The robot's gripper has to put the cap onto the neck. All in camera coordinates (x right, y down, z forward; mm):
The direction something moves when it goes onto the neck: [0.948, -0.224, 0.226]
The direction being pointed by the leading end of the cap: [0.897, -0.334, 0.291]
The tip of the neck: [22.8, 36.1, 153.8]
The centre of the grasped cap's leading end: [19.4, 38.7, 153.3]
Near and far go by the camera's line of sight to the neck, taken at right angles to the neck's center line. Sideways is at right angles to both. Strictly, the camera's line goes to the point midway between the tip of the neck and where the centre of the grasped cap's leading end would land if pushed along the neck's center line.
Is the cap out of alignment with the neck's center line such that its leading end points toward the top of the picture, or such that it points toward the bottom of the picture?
Up
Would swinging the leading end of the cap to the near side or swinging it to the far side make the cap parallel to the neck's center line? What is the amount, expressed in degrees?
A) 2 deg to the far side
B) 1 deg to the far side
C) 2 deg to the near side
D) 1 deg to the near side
C
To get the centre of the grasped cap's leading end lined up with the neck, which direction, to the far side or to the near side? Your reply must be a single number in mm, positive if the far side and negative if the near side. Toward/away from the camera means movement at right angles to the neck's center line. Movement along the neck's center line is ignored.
-0.8
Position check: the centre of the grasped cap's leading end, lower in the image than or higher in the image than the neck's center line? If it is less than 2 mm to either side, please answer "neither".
neither
